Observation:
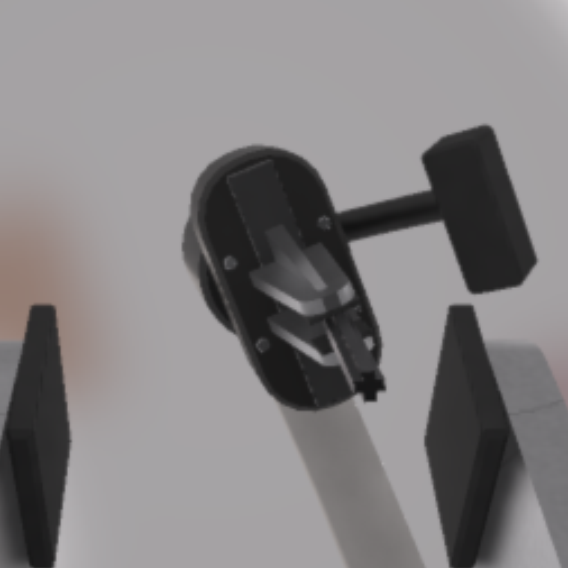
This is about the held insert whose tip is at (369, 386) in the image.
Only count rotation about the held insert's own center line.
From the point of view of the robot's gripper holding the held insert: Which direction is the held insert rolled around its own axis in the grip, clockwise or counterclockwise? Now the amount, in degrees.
counterclockwise, 16 deg
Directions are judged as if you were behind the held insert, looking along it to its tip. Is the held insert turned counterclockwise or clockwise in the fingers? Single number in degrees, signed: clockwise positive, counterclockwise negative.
-16
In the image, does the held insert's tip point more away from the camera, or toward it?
toward
